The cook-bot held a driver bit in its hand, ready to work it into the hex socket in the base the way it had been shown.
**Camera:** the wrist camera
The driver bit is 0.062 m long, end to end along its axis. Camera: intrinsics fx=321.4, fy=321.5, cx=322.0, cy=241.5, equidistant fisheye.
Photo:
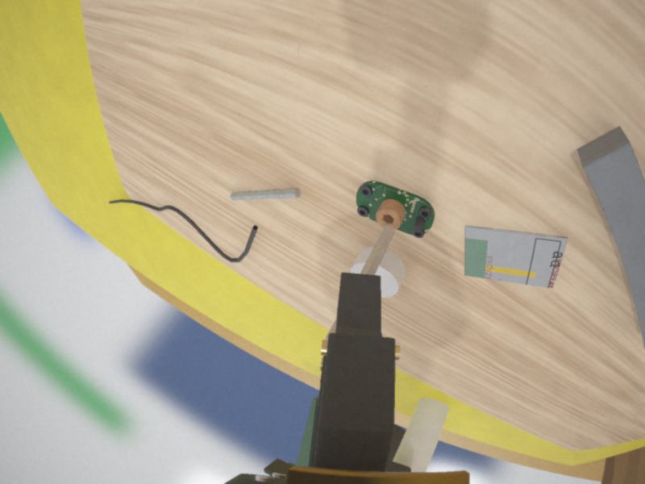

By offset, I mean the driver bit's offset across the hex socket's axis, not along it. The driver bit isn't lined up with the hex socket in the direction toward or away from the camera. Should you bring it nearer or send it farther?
Farther

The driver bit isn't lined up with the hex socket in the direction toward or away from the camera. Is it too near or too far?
Too near

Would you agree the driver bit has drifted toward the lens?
Yes

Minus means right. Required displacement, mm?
3 mm

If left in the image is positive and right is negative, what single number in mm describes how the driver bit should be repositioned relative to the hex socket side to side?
+3 mm

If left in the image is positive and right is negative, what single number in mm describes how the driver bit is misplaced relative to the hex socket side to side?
-3 mm
